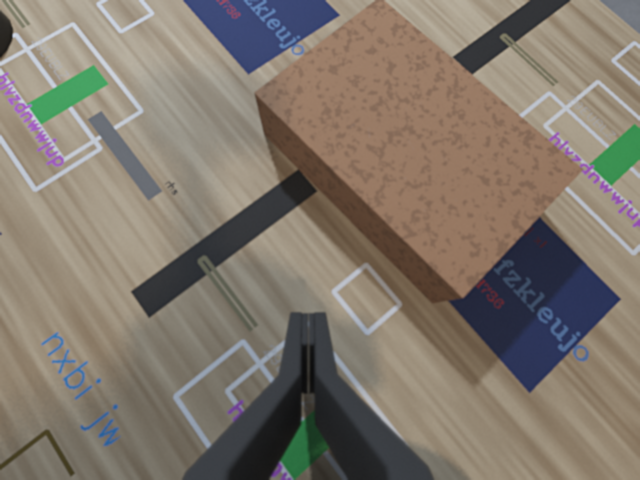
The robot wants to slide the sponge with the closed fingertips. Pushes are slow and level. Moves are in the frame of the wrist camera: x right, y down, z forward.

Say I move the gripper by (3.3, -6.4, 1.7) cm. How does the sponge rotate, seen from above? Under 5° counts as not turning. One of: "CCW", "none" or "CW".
none
